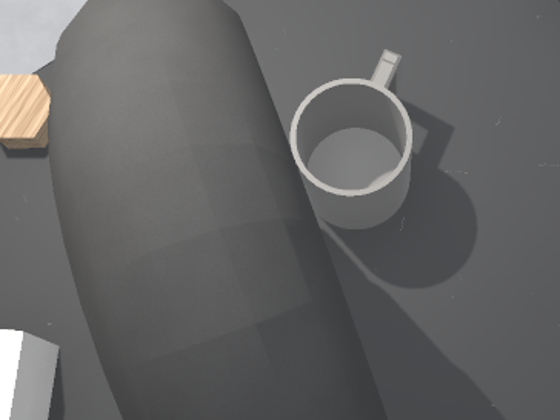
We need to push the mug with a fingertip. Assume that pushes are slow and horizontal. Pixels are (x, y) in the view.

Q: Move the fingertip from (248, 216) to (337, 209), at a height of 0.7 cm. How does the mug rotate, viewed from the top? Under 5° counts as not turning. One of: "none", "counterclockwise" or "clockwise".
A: counterclockwise
